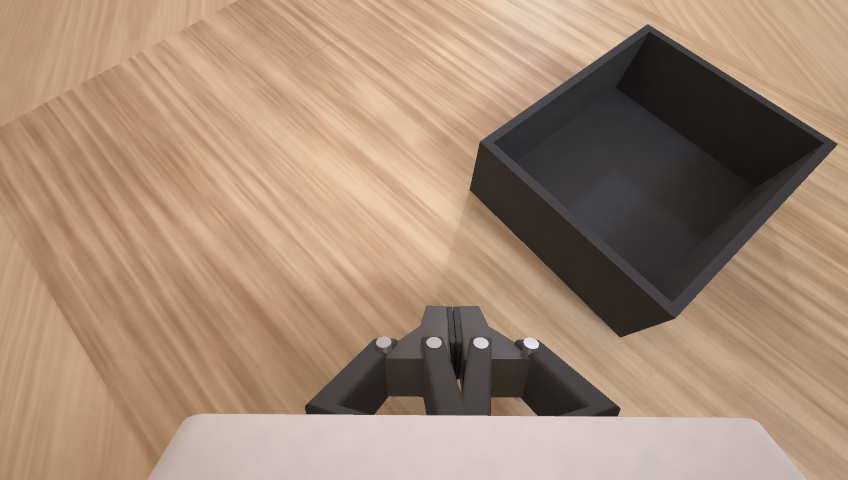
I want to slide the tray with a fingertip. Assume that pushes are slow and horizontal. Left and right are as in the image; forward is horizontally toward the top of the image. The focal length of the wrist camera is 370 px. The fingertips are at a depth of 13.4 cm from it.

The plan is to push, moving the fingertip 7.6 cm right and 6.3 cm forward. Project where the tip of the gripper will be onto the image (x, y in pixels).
(622, 177)

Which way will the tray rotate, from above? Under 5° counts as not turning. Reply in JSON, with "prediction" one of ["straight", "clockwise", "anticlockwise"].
{"prediction": "straight"}

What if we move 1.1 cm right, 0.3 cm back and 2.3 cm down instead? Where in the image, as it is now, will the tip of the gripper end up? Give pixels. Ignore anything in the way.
(475, 341)

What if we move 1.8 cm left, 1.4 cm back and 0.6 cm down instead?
(400, 367)

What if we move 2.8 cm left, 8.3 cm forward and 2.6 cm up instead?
(379, 96)

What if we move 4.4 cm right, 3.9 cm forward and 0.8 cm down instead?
(550, 235)
